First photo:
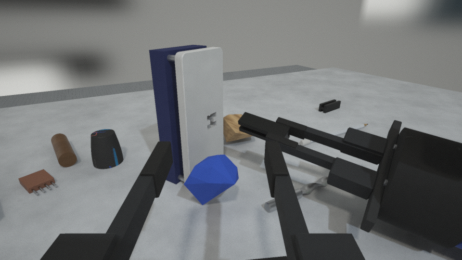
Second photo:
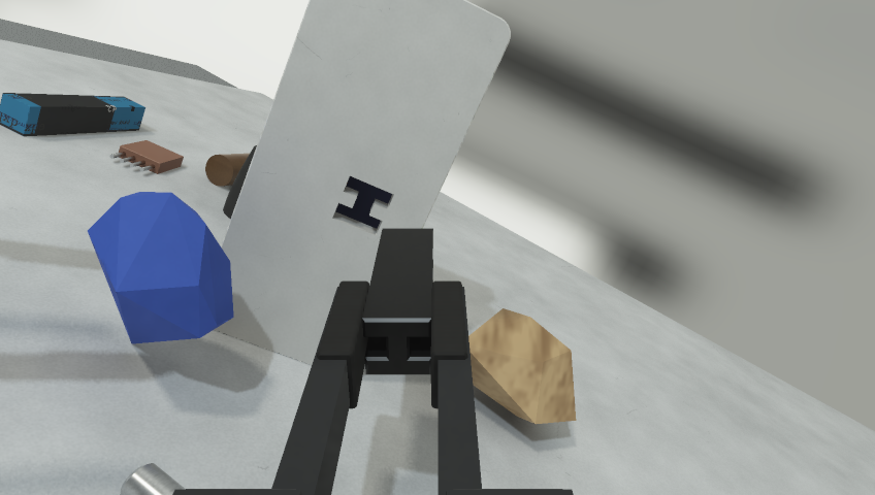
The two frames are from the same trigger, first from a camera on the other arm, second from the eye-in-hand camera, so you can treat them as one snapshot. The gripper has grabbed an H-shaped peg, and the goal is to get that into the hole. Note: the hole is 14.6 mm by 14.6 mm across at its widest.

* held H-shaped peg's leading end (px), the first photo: (241, 121)
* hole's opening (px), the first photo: (211, 121)
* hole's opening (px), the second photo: (363, 206)
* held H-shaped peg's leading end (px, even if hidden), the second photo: (408, 250)
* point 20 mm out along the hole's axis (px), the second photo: (357, 224)
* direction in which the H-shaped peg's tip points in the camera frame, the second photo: [0.00, -0.42, 0.91]
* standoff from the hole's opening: 2.44 cm
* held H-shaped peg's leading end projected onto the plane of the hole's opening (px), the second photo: (408, 225)
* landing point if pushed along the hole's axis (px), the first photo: (220, 116)
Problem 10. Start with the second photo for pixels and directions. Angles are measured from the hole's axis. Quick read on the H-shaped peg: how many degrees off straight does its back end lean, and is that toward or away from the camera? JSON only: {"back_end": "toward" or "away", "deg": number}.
{"back_end": "away", "deg": 6}
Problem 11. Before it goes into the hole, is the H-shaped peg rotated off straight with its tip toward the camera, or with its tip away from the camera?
It's rotated with its tip toward the camera.
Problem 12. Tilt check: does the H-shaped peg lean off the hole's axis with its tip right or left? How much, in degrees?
right, 2°
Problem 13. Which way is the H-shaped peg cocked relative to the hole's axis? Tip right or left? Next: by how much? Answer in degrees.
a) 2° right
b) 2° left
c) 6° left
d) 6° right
a
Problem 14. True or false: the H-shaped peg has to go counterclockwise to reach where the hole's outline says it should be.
False.
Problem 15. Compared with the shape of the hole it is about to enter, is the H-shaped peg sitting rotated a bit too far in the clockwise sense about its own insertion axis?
No
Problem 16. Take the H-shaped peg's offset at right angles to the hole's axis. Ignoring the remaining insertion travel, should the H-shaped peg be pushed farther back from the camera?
No.
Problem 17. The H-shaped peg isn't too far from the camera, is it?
Yes, it is.
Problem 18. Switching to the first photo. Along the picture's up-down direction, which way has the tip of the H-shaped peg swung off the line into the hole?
Upward
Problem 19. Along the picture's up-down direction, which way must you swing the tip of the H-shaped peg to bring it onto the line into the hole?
Downward
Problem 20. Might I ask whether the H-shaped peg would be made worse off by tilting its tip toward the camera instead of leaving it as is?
Yes
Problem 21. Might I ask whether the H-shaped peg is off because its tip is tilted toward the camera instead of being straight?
Yes
